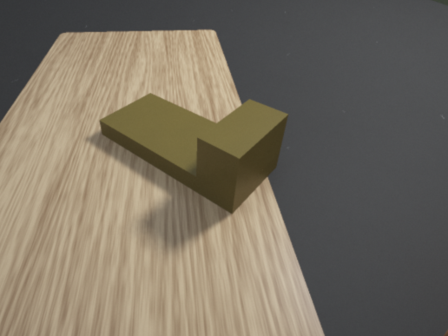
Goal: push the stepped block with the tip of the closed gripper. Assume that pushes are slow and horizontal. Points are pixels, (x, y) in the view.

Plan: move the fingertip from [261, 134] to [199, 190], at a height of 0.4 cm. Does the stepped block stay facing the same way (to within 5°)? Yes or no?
No
